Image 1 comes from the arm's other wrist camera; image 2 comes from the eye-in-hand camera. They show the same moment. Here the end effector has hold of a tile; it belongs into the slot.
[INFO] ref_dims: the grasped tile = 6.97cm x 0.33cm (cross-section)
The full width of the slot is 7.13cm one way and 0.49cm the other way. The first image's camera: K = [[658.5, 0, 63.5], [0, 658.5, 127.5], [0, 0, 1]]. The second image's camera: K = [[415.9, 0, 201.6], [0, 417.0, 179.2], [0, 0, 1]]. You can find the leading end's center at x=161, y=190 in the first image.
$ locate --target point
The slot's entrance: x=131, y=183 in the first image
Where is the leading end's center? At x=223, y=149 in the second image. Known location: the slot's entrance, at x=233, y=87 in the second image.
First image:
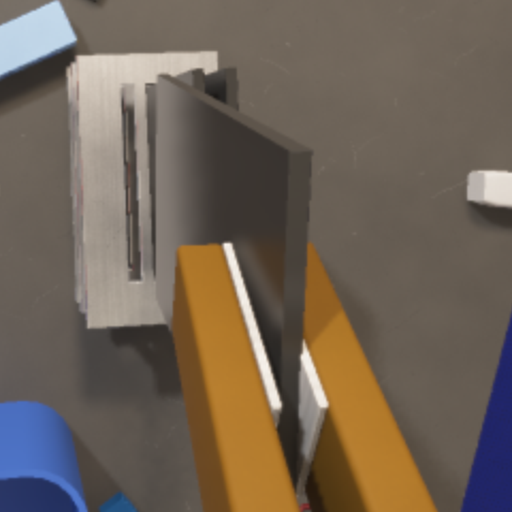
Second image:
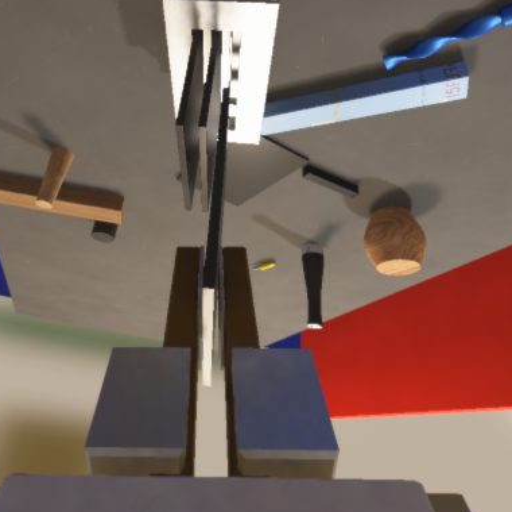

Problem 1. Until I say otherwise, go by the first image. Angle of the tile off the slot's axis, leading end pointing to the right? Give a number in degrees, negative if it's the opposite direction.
1

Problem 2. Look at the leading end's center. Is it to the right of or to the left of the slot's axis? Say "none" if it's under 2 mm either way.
none

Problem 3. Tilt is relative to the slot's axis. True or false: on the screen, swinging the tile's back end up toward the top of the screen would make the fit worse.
False

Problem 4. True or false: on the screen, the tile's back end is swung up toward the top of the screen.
False

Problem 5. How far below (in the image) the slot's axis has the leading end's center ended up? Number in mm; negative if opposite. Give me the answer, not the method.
-0.6
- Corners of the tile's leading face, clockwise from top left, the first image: x=156, y=74, x=167, y=73, x=166, y=298, x=155, y=299
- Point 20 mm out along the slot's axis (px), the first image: x=142, y=187
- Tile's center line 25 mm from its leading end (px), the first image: x=180, y=217
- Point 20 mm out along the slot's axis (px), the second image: x=230, y=115
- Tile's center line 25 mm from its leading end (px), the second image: x=220, y=185
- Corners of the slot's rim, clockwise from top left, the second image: x=230, y=31, x=241, y=32, x=234, y=130, x=226, y=130
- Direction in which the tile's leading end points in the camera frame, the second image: [0.09, -0.70, 0.71]
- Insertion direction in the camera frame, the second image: [0.12, -0.83, 0.55]
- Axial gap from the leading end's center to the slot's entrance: 41.9 mm
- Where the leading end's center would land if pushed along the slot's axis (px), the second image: x=230, y=88
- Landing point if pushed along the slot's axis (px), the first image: x=135, y=181
